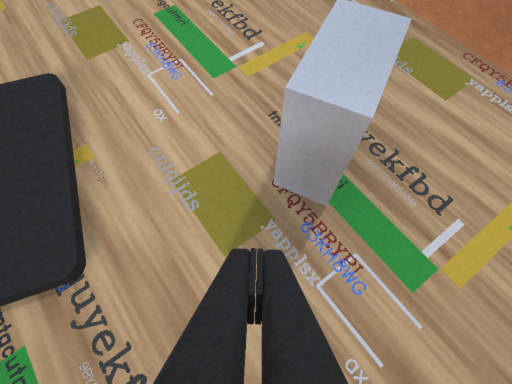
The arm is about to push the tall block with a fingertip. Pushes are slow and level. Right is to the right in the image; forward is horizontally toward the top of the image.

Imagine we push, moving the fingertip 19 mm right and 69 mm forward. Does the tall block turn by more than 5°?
Yes.
